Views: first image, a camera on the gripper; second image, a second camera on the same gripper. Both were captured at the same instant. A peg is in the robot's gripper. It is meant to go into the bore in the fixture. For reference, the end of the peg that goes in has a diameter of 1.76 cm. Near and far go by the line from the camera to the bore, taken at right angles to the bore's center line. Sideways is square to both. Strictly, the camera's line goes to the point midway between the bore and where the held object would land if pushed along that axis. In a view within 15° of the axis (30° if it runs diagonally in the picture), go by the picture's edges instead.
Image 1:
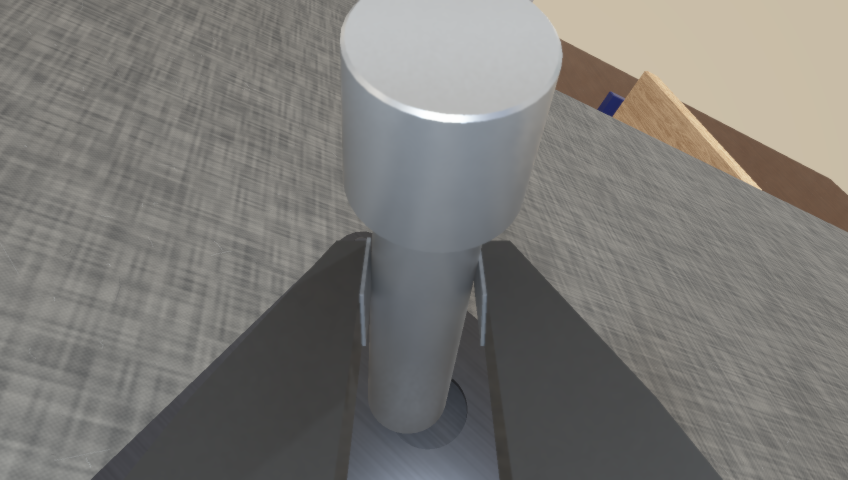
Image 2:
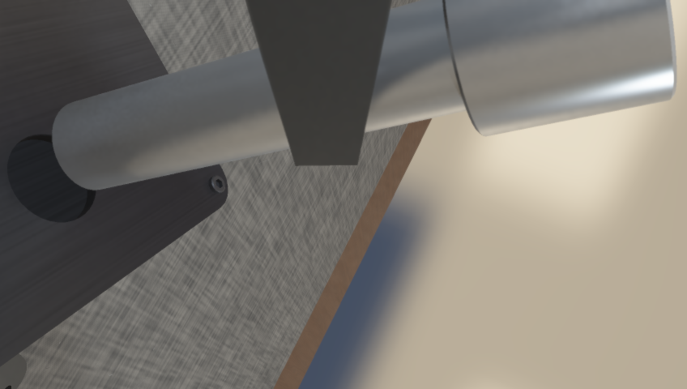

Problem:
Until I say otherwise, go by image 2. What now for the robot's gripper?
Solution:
Swing the peg's rear end 12° up in the image and 5° toward the camera, pivoting on its tip. Move the peg 1.9 mm down in the image and 4.6 mm toward the camera. Then push it straight in.
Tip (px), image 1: (407, 396)
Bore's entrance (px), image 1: (428, 408)
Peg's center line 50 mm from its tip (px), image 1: (422, 273)
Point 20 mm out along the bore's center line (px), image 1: (428, 390)
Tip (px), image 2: (89, 145)
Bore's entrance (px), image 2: (54, 177)
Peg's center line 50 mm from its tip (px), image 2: (317, 87)
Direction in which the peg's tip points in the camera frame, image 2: [-0.91, 0.16, 0.39]
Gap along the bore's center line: 8.3 mm
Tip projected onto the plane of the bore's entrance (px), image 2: (65, 160)
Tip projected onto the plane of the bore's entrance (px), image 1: (407, 403)
